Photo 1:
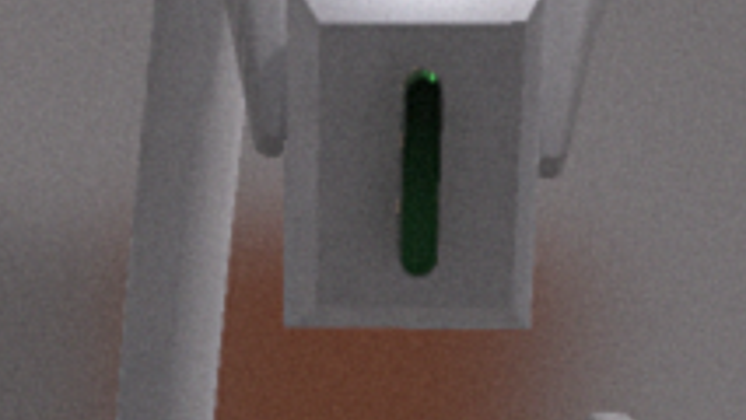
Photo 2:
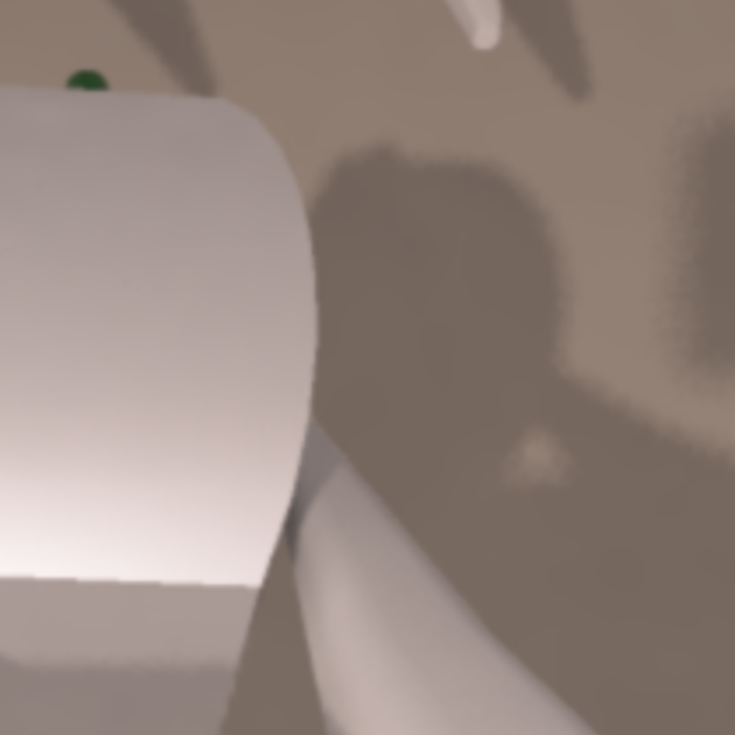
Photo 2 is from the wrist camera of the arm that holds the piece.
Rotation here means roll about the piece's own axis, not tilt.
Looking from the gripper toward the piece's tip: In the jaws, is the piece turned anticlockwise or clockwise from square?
clockwise
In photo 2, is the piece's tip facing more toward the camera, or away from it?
away
